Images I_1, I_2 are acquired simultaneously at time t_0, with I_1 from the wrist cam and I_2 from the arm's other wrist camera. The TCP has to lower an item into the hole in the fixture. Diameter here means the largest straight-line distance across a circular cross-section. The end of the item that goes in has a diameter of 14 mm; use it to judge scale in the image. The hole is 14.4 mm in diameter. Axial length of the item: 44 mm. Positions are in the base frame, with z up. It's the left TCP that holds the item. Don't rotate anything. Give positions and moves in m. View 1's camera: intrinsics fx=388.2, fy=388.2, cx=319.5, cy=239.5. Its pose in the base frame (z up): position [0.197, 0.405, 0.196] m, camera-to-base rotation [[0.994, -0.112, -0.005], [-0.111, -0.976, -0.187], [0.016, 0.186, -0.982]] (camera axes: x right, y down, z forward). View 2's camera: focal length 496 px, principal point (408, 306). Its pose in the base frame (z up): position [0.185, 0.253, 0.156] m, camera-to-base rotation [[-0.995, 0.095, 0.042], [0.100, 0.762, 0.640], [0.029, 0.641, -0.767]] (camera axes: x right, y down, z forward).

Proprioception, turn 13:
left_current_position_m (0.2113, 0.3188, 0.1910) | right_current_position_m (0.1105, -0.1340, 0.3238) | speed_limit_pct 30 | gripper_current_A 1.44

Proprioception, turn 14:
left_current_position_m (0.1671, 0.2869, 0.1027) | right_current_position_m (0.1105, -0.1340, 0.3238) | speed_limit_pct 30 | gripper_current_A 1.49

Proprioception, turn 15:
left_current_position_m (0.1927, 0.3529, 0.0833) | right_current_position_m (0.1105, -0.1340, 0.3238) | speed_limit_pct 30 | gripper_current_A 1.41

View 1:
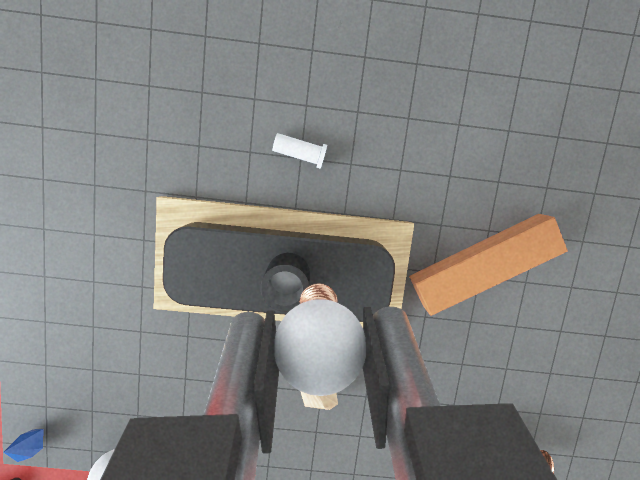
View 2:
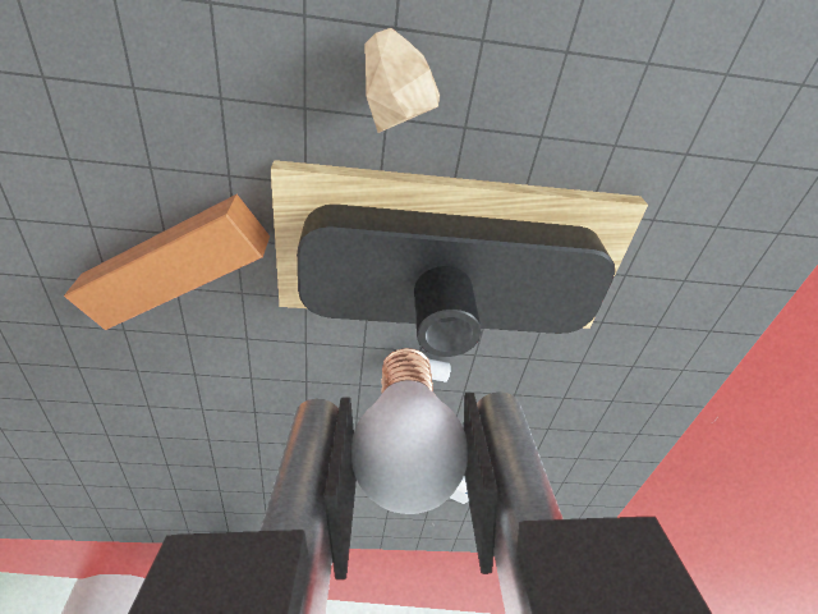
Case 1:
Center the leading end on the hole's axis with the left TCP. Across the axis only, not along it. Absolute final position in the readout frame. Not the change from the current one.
(0.1794, 0.3546, 0.0833)
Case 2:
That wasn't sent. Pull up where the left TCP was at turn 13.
(0.2113, 0.3188, 0.1910)
